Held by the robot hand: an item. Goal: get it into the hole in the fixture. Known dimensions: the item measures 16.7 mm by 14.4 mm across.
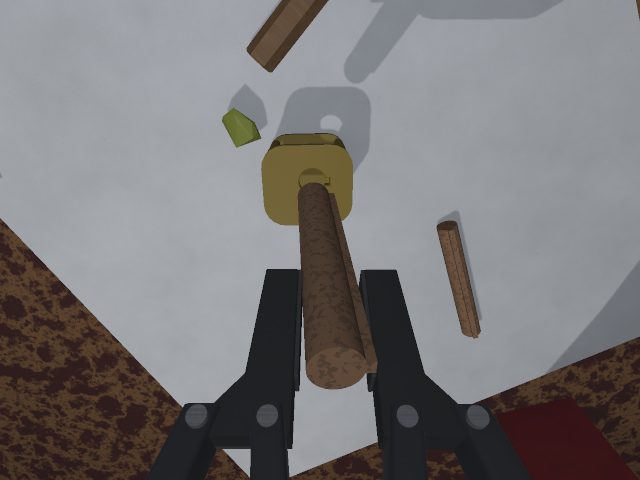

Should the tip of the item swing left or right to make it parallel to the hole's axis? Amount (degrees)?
right, 2 deg

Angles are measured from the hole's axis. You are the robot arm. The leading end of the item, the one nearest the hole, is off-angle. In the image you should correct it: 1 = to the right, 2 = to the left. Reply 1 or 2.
1

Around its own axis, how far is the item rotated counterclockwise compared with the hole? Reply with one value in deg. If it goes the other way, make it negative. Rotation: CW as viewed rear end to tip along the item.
-1

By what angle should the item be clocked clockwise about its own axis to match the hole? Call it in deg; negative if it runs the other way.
-1

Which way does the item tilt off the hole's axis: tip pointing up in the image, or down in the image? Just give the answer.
up

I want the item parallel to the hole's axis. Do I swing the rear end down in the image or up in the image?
up

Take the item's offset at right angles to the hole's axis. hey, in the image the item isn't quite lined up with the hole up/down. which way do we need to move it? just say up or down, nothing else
down

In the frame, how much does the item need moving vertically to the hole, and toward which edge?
4 mm, toward the bottom edge
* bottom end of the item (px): x=313, y=197
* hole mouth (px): x=312, y=181
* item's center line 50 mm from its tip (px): x=321, y=257
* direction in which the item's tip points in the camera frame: [-0.06, -0.50, 0.86]
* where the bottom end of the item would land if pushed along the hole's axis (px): x=312, y=175
